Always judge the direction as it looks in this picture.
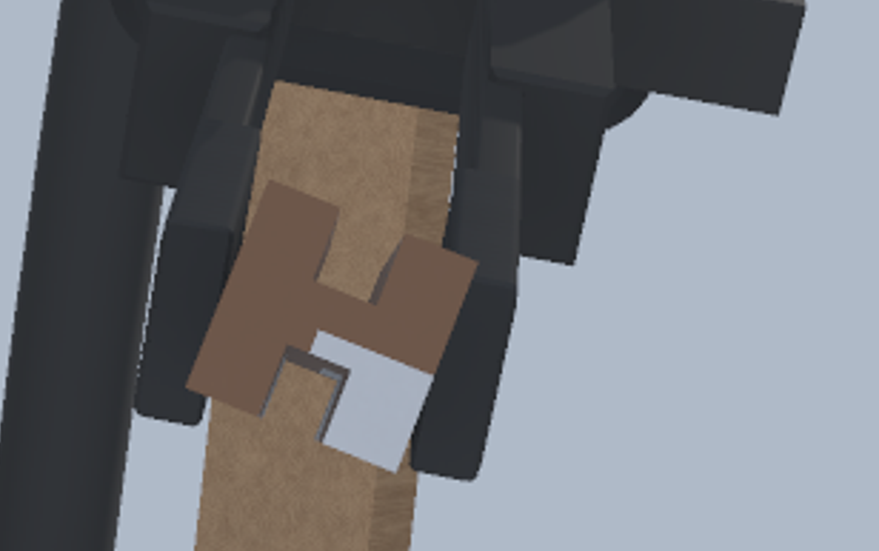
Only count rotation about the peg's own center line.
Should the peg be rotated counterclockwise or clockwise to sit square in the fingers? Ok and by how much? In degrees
Counterclockwise, 11°
